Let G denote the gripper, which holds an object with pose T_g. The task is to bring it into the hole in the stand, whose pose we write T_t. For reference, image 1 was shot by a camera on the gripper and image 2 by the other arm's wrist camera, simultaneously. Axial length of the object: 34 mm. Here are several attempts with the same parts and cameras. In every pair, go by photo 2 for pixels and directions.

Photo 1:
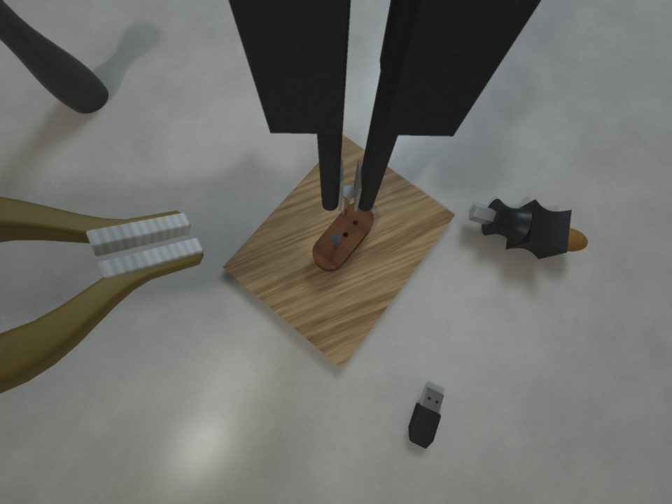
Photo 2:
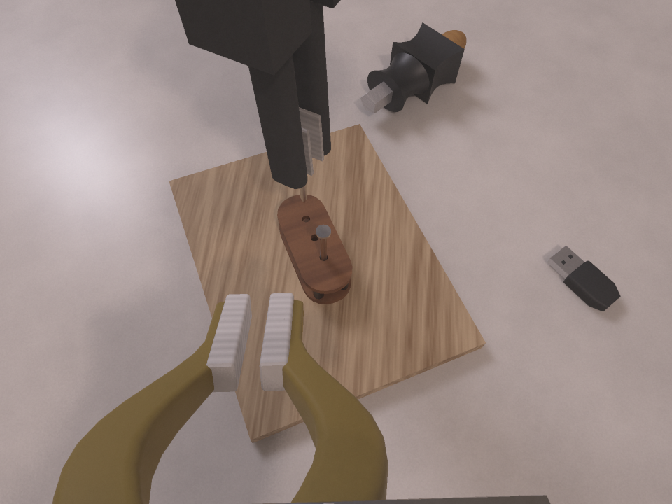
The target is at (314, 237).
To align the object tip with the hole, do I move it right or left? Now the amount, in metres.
right, 0.004 m
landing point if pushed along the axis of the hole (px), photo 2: (306, 237)
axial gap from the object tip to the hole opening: 0.028 m

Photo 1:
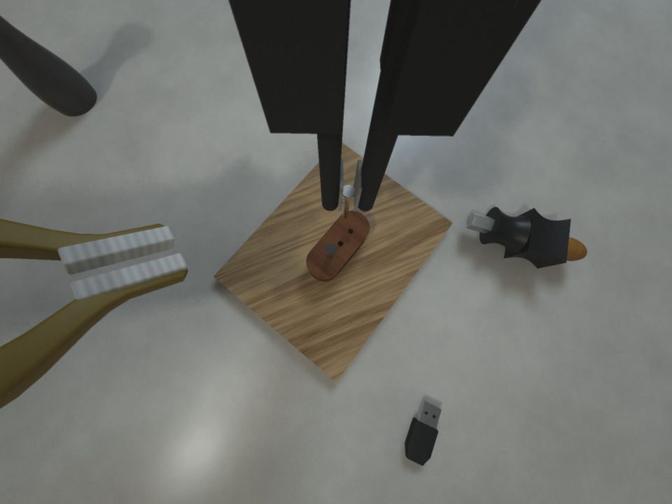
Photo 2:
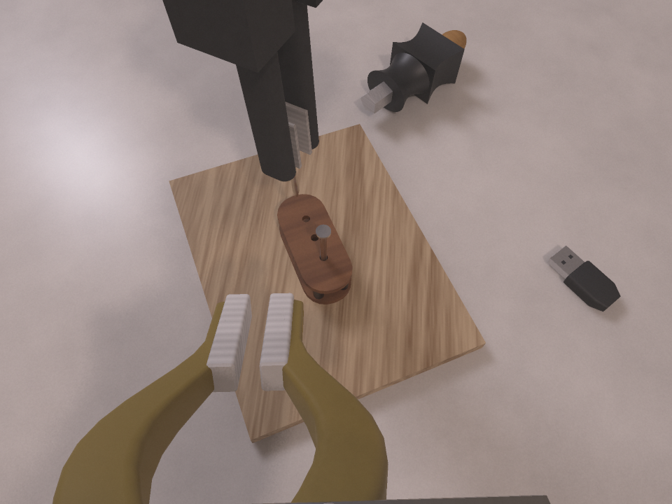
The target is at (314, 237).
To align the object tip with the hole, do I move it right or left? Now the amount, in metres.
right, 0.007 m
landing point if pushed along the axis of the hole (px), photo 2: (299, 227)
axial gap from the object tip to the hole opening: 0.024 m
